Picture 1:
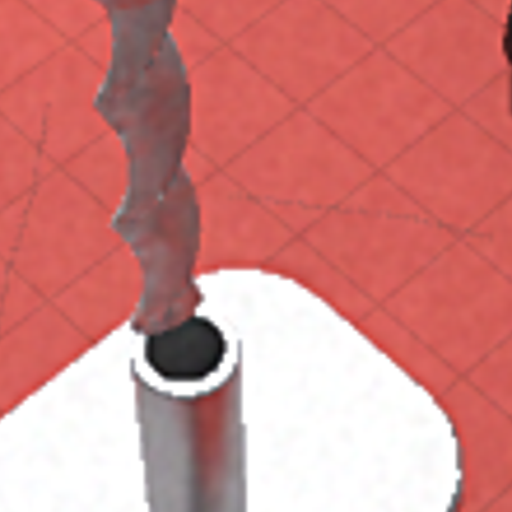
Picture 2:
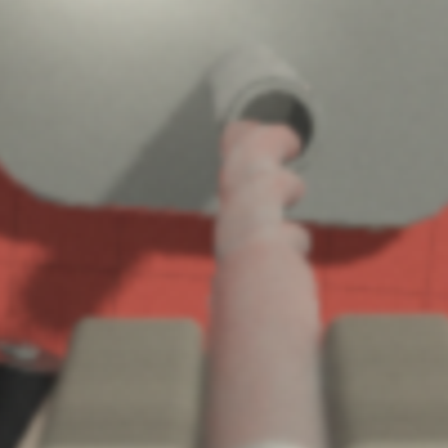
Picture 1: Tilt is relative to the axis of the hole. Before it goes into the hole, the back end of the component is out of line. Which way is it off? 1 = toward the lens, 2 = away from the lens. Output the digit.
1
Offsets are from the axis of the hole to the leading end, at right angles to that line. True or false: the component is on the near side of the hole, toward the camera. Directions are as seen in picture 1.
True
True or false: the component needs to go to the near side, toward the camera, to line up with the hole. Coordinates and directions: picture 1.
False
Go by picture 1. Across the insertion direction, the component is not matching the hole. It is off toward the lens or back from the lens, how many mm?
Toward the lens, 1.5 mm.
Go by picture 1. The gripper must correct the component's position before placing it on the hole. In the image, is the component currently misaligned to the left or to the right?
To the left
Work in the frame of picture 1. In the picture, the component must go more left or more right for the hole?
More right
